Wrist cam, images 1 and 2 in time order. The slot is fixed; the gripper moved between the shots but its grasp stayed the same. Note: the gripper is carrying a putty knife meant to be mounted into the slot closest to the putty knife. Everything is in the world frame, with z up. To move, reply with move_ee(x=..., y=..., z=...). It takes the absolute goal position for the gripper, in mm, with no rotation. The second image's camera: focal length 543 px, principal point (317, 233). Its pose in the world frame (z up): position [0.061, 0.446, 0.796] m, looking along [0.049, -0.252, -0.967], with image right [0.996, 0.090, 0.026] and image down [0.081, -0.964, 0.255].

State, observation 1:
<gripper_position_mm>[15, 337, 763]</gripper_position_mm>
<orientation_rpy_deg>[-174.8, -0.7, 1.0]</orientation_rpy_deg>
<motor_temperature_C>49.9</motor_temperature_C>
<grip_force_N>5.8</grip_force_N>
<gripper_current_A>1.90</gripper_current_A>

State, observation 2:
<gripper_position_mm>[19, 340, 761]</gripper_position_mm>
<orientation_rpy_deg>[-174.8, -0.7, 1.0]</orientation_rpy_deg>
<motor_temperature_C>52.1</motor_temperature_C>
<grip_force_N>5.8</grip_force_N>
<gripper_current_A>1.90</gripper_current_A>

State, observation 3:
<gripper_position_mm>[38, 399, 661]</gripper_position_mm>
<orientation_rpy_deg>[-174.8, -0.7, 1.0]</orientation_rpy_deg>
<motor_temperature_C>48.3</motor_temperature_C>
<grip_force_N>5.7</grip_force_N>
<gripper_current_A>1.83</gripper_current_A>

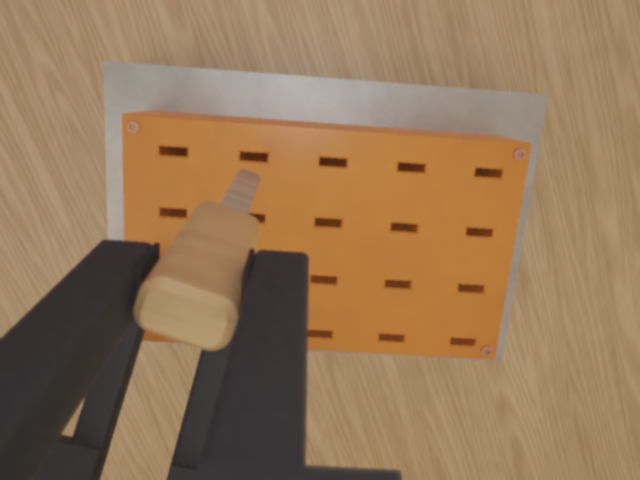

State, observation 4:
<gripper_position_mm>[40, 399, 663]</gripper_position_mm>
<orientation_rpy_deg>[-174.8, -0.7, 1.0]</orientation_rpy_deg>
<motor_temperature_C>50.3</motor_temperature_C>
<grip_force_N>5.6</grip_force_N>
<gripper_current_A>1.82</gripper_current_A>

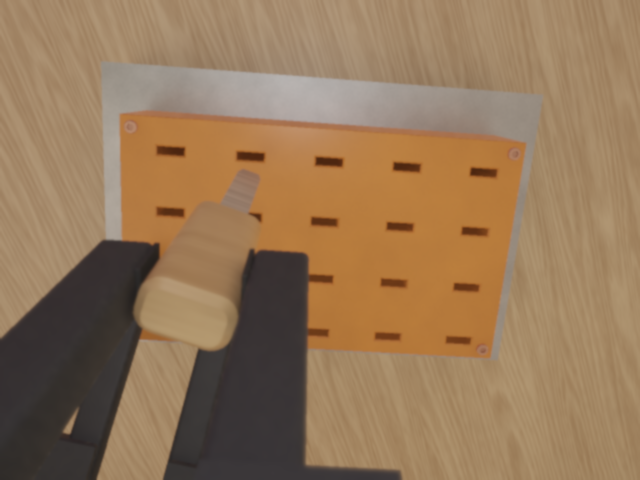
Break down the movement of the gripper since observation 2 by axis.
[21, 59, -98]
